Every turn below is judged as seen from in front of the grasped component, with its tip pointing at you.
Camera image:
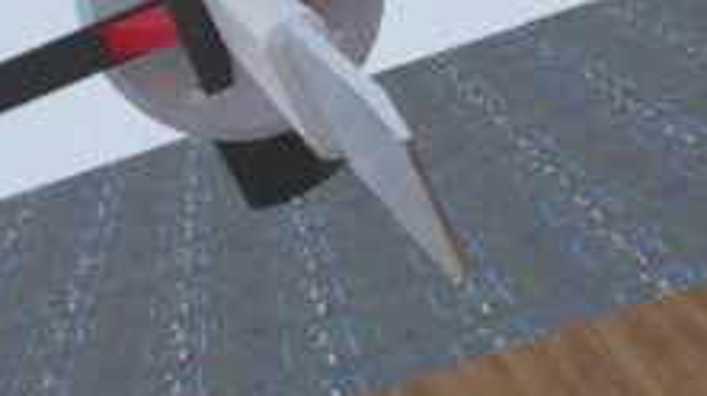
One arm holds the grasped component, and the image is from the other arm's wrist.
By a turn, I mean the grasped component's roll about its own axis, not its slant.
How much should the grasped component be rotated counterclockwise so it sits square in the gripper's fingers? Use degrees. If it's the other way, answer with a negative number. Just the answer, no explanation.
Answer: -4
